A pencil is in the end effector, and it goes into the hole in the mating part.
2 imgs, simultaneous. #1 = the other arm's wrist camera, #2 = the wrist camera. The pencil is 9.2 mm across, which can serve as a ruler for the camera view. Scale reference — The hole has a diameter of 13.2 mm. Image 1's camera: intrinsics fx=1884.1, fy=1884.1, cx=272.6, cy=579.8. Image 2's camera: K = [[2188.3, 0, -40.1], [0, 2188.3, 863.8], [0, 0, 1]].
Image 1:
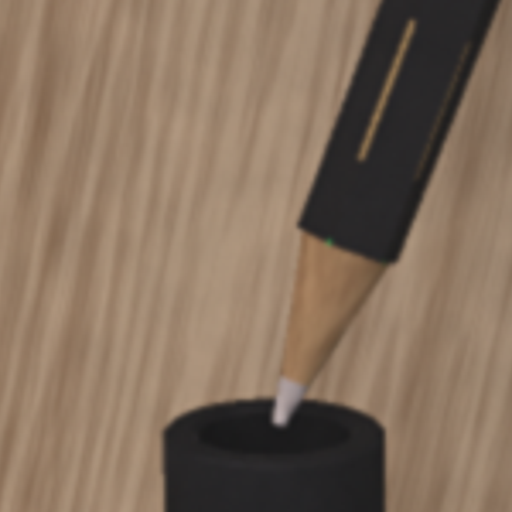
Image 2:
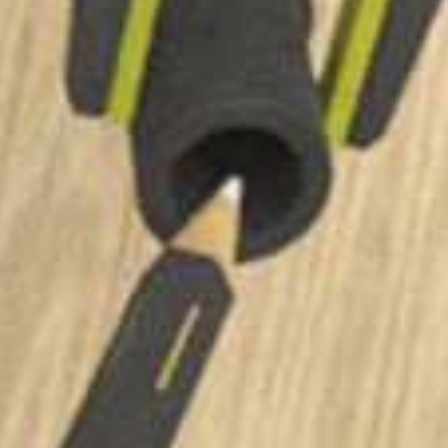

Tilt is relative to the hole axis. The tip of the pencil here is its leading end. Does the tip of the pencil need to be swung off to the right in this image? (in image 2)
No.
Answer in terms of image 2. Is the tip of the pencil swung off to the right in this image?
Yes.
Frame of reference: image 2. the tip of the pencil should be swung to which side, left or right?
left
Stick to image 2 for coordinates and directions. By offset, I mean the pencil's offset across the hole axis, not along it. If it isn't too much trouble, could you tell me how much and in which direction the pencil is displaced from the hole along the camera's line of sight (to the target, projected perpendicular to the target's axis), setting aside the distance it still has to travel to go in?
1.3 mm toward the camera
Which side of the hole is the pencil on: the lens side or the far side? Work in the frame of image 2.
the lens side
